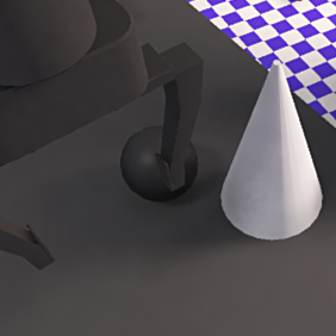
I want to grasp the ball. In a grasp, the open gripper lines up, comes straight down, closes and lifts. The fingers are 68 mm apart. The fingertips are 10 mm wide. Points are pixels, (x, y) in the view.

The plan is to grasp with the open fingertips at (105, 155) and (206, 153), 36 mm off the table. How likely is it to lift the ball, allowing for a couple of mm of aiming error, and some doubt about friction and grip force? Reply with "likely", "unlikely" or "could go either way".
could go either way
